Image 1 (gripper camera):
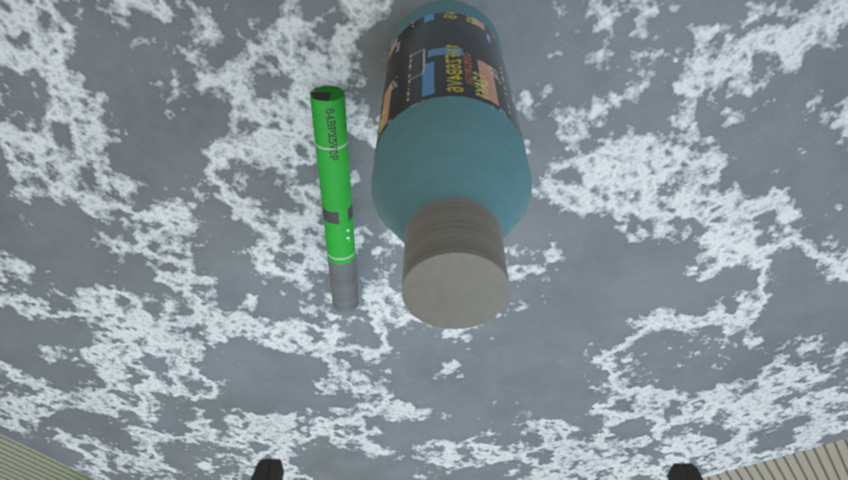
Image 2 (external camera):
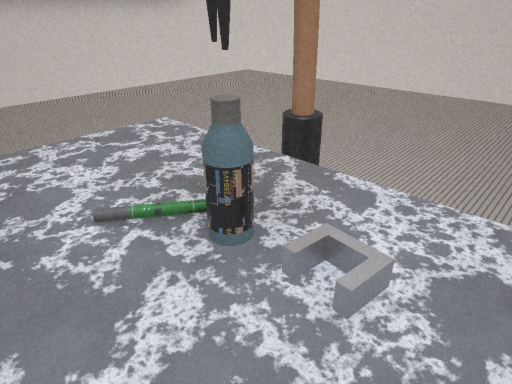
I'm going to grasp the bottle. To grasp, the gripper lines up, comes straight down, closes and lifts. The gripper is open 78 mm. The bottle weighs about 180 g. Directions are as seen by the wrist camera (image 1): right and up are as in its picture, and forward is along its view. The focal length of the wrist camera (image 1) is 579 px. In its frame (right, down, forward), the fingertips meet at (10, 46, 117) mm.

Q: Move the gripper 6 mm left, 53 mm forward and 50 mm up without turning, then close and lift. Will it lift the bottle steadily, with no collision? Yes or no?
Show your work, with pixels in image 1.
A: Open fingertips: (305, 224) and (571, 226)
Their height above the table: 123 mm
Way in: clear.
The fingers overlap it by 27 mm from their tips.
Width at the pads: 31 mm
Once gripped, the pads press on it about 30° from head-on.
Weight: about 180 g
Center of mass: (448, 127), 1 mm horizontally from the middle of where it's gripped
The pads can hold that.
Answer: Yes

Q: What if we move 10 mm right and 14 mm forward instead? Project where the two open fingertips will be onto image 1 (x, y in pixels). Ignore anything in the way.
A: (342, 440) and (688, 444)

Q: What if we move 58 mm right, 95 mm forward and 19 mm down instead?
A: (503, 416) and (717, 418)

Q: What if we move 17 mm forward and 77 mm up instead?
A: (301, 102) and (638, 105)
